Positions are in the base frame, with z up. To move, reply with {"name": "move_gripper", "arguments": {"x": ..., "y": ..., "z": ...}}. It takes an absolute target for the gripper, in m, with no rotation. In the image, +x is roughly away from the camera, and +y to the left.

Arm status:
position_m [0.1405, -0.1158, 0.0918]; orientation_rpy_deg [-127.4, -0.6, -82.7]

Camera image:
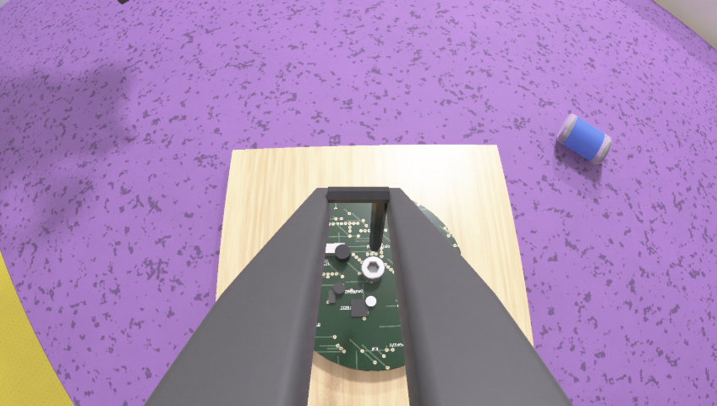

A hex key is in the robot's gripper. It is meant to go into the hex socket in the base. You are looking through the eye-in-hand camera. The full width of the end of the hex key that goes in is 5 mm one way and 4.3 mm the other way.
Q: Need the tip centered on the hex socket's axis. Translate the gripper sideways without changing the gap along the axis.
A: {"name": "move_gripper", "arguments": {"x": 0.1422, "y": -0.1163, "z": 0.0918}}
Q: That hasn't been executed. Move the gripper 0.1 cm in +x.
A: {"name": "move_gripper", "arguments": {"x": 0.1415, "y": -0.1158, "z": 0.0918}}
